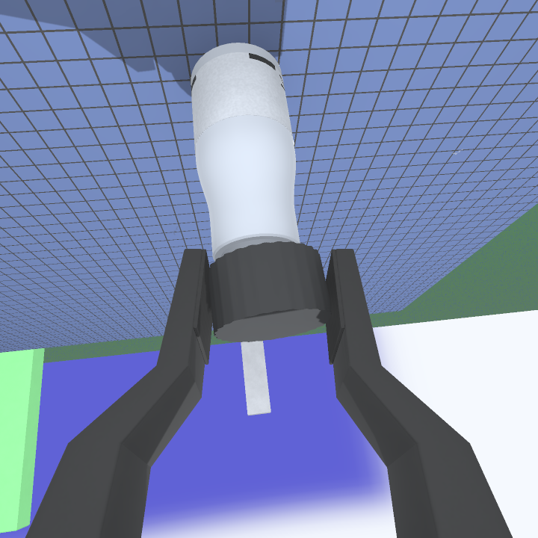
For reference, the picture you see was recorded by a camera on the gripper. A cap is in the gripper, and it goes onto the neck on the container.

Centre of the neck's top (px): (257, 255)
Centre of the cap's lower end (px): (264, 266)
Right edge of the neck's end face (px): (299, 250)
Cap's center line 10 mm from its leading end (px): (269, 302)
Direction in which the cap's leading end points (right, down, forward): [-0.15, -0.92, 0.36]
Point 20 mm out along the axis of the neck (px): (265, 326)
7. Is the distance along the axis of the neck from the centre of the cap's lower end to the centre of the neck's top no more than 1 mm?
No
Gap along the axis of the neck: 4 mm
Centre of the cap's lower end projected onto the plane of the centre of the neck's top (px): (262, 251)
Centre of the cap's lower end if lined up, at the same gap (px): (258, 269)
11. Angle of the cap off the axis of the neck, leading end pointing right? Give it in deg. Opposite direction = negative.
-2
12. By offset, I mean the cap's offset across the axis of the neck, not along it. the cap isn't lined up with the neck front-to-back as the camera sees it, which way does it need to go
back, away from the camera
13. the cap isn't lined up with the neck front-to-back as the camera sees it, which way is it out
forward, toward the camera
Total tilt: 2°
